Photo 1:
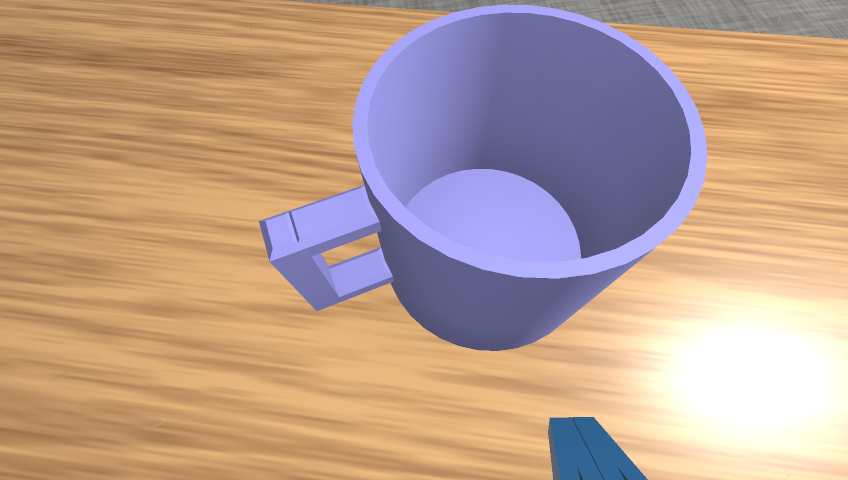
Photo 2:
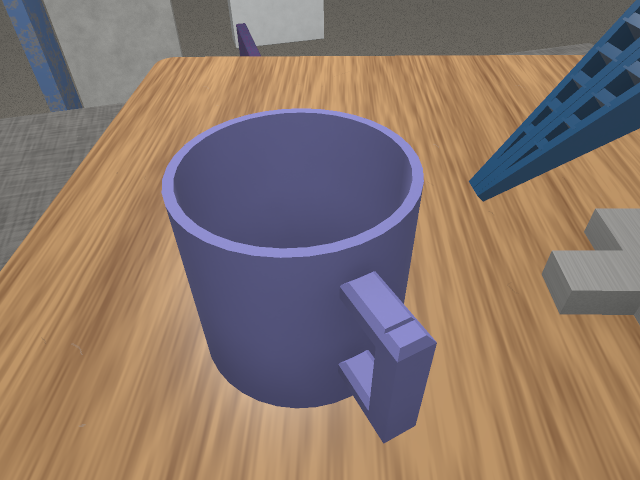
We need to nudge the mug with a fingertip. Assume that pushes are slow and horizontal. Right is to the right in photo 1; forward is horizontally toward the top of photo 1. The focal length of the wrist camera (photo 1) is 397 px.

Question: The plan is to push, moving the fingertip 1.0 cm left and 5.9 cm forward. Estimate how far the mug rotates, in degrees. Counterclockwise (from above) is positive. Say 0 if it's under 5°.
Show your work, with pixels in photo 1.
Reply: The push goes from (570, 424) to (499, 190).
In photo 1, it goes mostly up.
The center of mass is at (481, 216). Projected to the push's height, it's at (491, 172).
The push's line passes through the center of mass.
Pushing up, through the center of mass, slides it with almost no turn.
Answer: 0

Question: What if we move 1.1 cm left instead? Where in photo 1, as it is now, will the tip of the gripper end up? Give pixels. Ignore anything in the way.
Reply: (520, 424)

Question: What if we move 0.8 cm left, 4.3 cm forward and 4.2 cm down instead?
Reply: (490, 292)

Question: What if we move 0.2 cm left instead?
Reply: (560, 424)
